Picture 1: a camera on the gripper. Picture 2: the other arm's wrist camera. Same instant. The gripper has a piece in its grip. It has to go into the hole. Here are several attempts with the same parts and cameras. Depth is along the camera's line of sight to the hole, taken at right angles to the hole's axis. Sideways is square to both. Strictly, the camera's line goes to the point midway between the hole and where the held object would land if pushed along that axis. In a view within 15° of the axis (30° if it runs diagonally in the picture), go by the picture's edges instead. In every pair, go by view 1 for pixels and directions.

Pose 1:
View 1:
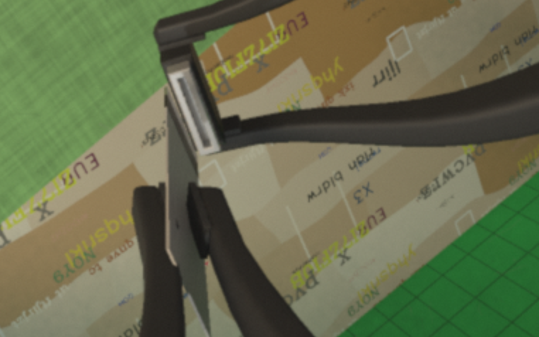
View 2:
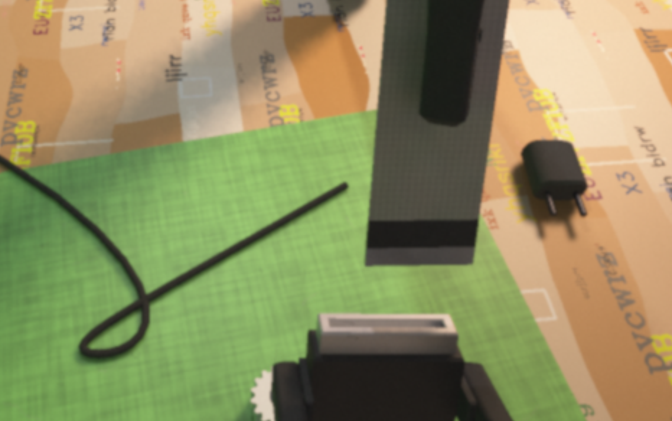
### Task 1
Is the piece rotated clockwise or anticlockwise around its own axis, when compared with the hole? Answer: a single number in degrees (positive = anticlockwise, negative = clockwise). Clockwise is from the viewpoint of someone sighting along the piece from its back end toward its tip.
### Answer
1.6
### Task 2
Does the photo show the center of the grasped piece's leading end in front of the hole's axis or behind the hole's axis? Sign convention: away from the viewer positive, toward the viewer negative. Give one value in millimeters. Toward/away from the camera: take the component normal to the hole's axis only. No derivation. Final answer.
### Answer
-4.9
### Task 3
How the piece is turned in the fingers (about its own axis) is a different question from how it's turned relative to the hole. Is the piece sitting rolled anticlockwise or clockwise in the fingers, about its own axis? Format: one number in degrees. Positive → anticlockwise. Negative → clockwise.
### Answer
25.8
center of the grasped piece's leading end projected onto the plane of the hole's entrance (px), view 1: [178, 99]

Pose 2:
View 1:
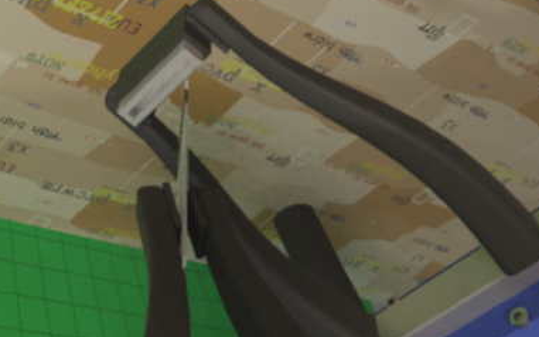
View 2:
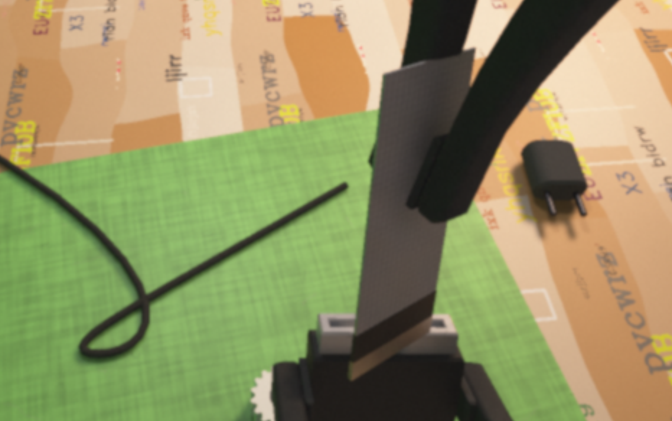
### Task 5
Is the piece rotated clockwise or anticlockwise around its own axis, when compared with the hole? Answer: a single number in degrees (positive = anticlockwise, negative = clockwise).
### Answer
35.7
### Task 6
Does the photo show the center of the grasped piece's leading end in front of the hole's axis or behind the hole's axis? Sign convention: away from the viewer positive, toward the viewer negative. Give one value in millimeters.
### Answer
6.5
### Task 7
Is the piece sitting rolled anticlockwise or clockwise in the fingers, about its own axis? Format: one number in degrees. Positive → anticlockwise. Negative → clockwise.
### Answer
0.7
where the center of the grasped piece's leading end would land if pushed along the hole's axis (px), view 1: [183, 115]

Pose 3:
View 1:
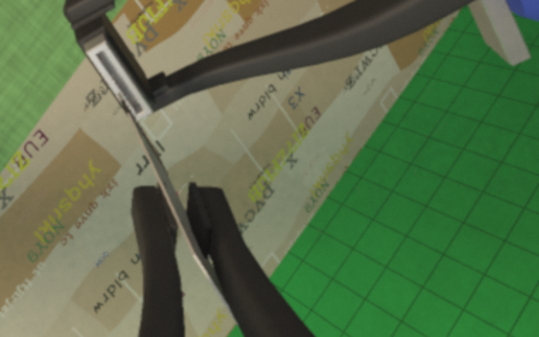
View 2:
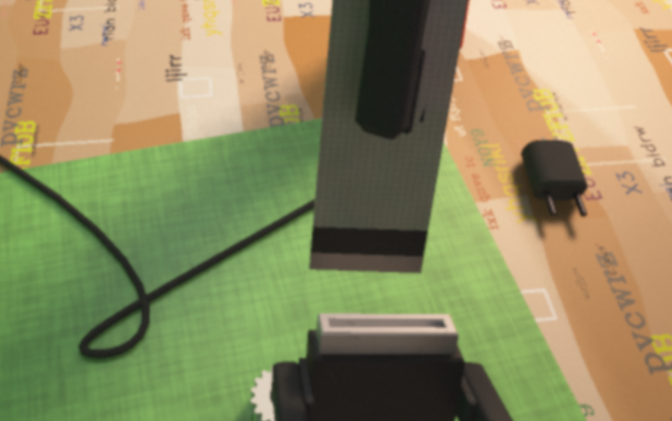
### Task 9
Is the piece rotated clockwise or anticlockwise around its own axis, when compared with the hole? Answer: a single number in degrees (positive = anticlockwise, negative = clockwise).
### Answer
-2.3
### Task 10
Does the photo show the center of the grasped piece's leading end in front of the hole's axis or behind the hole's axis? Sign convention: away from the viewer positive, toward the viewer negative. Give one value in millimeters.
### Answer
5.4
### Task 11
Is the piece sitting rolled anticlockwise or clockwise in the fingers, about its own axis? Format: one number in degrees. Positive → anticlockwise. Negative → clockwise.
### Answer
31.8
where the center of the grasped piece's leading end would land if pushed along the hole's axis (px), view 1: [129, 98]

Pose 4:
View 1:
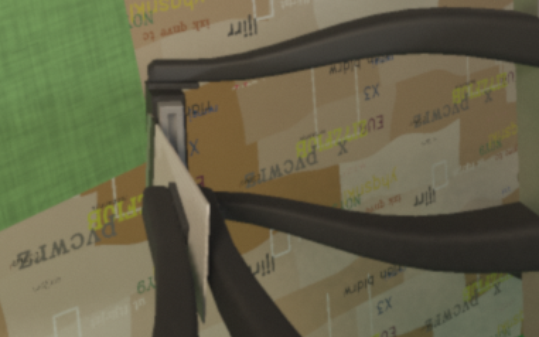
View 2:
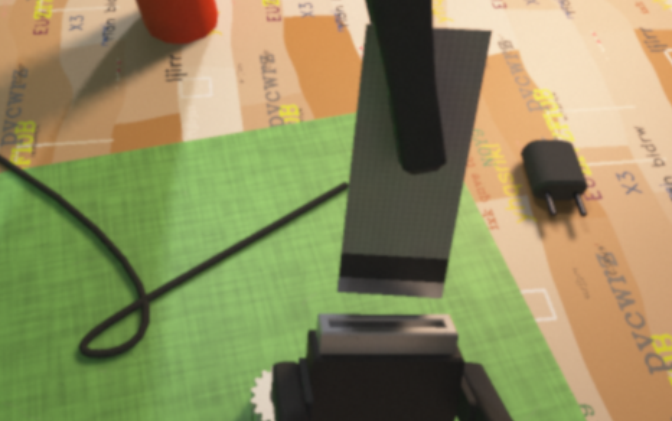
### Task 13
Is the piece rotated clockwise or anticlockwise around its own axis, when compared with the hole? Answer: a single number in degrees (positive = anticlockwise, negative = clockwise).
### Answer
-4.4
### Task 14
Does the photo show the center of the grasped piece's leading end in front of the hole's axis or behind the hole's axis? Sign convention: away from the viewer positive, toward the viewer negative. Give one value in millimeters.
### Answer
-3.8
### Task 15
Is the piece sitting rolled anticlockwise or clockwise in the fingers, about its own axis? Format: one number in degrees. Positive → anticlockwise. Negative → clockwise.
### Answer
-0.5
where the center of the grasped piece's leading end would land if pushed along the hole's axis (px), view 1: [147, 151]

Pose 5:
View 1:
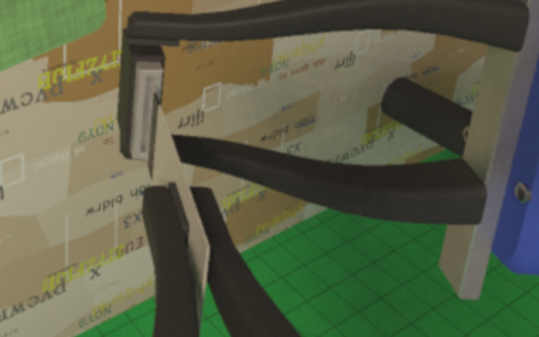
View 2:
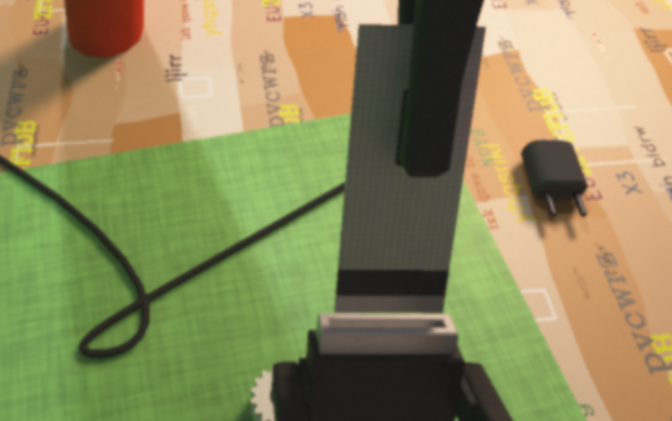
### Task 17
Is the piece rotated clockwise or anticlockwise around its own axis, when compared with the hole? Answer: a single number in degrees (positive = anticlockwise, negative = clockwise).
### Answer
0.0
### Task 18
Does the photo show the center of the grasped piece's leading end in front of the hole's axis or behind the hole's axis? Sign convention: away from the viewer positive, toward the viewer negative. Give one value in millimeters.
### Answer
0.0
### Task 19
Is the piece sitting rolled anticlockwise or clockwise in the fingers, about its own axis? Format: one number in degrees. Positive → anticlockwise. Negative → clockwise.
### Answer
0.0
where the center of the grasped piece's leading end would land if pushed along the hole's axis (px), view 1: [147, 116]

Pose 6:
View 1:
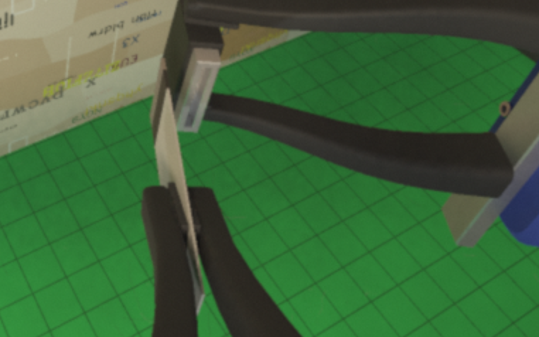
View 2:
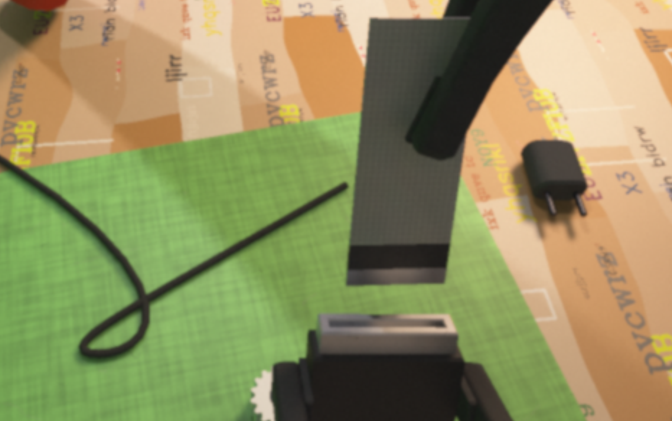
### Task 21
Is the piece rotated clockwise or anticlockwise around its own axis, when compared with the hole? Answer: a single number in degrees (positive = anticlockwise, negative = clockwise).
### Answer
3.1
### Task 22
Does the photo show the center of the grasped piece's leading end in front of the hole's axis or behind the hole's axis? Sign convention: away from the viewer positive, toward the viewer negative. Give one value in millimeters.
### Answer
-7.8
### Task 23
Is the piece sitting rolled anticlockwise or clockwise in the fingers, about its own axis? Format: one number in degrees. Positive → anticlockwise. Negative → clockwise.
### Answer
-0.4
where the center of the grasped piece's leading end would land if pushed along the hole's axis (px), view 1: [156, 84]
